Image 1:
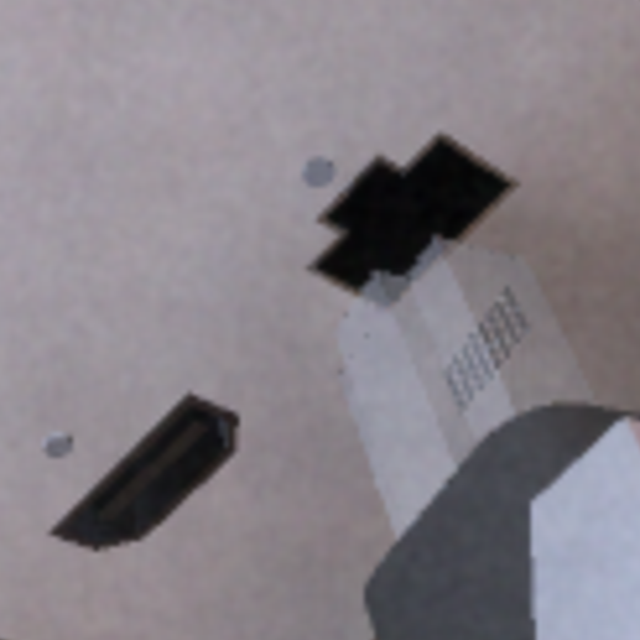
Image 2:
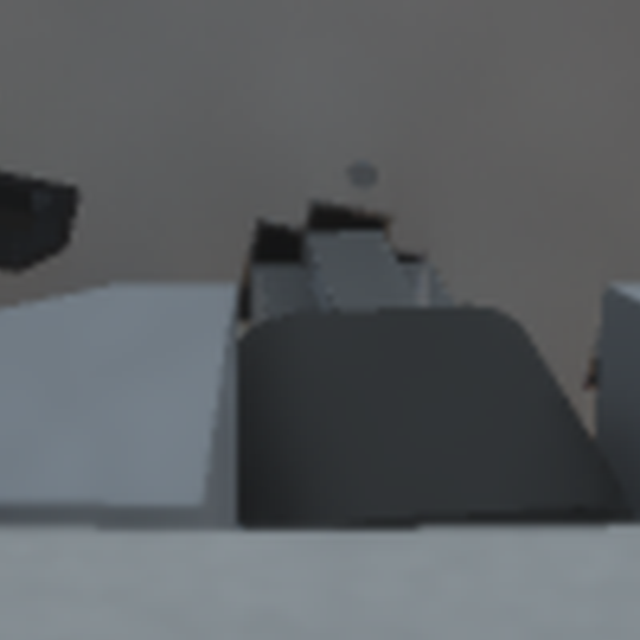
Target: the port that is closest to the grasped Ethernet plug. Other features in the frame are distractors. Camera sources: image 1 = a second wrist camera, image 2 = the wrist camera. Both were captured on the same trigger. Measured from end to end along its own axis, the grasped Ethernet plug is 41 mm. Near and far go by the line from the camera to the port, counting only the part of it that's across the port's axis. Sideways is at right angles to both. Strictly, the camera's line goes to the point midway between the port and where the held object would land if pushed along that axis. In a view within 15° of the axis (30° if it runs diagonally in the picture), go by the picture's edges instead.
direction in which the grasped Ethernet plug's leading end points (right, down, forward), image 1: [-0.11, -0.74, 0.67]
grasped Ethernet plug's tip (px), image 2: [341, 309]
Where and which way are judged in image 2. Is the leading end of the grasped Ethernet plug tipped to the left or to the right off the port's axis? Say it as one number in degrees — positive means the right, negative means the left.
3
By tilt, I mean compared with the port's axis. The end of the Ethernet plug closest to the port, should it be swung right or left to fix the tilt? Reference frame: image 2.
It should be swung left.
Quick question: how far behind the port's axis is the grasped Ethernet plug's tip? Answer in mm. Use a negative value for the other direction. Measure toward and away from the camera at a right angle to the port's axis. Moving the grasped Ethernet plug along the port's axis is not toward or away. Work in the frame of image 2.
-1
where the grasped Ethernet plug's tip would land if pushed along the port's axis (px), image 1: [391, 230]
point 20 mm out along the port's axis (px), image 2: [390, 394]
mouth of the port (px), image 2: [330, 287]
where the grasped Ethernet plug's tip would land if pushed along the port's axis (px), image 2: [320, 271]
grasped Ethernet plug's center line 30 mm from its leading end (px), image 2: [426, 522]
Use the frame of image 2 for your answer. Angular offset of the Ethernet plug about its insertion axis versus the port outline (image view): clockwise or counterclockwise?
counterclockwise
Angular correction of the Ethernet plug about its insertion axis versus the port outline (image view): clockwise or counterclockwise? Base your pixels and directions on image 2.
clockwise
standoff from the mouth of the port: 8 mm
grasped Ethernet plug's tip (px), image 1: [429, 314]
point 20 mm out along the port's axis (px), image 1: [519, 462]
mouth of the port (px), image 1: [412, 225]
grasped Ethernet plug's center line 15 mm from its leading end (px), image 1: [513, 515]
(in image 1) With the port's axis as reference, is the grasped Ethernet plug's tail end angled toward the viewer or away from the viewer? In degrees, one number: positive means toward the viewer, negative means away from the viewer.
-3
